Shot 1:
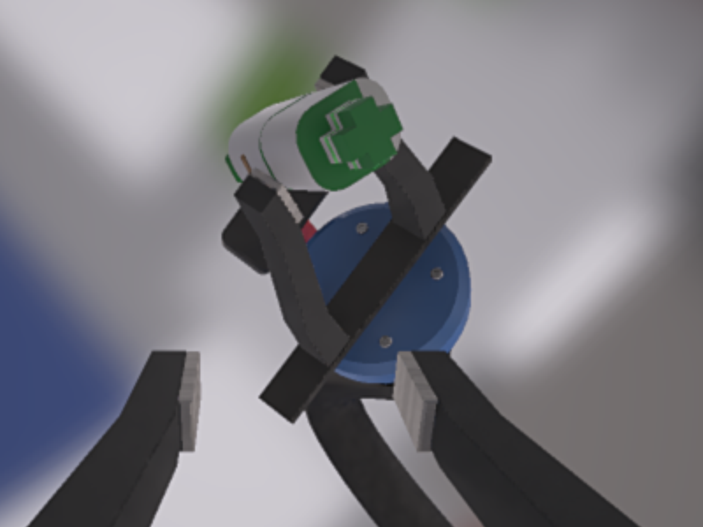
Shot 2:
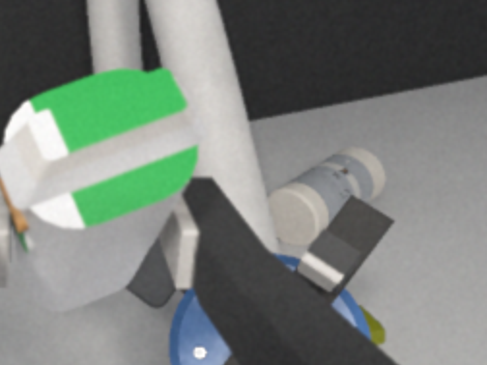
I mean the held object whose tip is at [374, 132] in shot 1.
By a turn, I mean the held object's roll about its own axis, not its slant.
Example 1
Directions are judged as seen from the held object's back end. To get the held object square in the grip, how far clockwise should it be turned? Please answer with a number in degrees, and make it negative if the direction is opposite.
+22
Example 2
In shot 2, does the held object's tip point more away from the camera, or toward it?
Away
